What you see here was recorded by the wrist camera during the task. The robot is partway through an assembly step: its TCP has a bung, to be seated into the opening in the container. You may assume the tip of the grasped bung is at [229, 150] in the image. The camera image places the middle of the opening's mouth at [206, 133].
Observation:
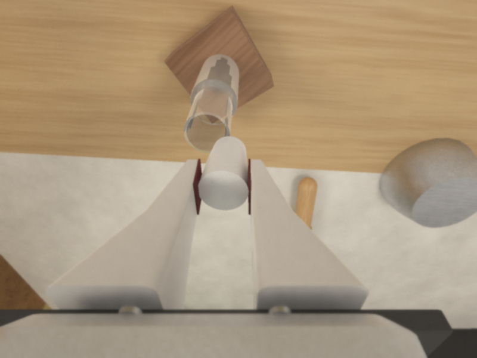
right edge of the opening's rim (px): [227, 136]
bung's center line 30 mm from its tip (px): [224, 183]
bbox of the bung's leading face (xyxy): [213, 136, 245, 164]
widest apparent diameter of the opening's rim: 41 px
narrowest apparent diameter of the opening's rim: 36 px
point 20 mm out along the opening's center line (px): [202, 153]
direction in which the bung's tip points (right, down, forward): [0.05, -0.59, 0.80]
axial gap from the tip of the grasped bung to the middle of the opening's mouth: 3.8 mm
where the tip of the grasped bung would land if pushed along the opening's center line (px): [229, 147]

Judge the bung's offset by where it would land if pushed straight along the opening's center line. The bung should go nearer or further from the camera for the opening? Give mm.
Nearer, 6.3 mm.

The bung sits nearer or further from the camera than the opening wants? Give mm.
Further, 6.3 mm.

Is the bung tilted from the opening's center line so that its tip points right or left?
right
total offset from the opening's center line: 15.2 mm
